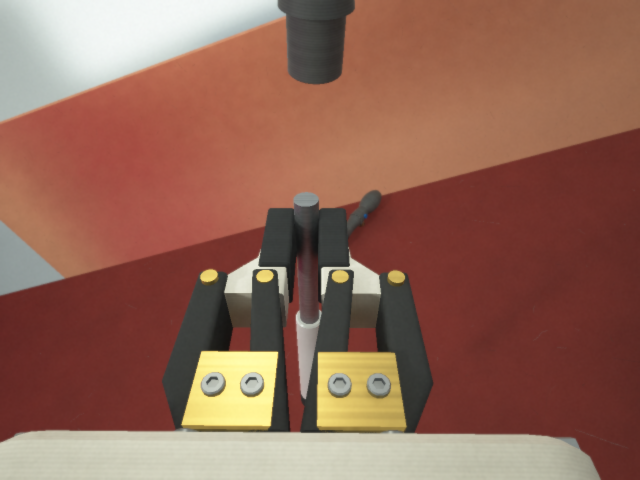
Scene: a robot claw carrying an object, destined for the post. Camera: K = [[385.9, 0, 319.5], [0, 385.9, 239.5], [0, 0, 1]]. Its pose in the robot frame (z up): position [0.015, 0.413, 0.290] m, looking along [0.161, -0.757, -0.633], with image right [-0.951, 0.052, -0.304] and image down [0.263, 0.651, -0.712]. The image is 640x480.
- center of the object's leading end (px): (314, 71)
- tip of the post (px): (306, 199)
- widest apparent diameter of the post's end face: 25 px
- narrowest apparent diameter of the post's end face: 14 px
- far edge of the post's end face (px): (306, 192)
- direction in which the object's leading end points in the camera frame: [-0.03, 0.64, 0.76]
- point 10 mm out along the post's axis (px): (305, 171)
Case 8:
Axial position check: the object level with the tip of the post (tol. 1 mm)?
no
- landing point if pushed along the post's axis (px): (316, 204)
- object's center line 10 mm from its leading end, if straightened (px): (314, 25)
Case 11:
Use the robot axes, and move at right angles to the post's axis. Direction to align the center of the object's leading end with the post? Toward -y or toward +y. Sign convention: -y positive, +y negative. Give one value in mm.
3.2
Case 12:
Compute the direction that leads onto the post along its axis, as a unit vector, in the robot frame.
[0.30, 0.00, -0.95]
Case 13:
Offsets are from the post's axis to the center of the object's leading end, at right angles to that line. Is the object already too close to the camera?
Yes
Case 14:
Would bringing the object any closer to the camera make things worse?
Yes
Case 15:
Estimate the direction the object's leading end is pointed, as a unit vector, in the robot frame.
[0.32, -0.16, -0.93]
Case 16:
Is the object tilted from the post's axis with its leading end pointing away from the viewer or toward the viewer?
away
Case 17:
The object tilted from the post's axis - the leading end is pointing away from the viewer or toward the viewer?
away
